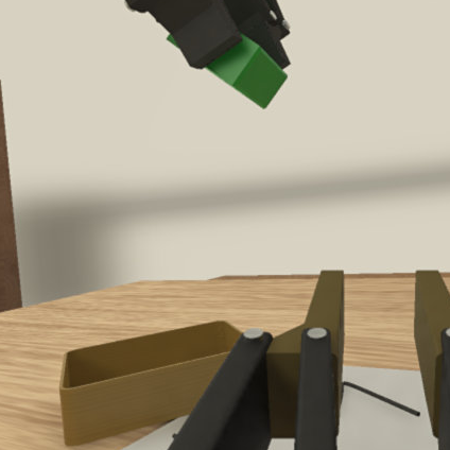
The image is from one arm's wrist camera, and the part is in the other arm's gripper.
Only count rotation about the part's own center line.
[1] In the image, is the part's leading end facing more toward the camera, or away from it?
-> toward

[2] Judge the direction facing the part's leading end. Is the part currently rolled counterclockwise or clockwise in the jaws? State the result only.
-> clockwise

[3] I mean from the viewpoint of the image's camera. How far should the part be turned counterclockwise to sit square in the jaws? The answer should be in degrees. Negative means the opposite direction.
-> 11

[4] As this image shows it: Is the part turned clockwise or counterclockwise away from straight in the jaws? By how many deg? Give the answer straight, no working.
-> 11° clockwise
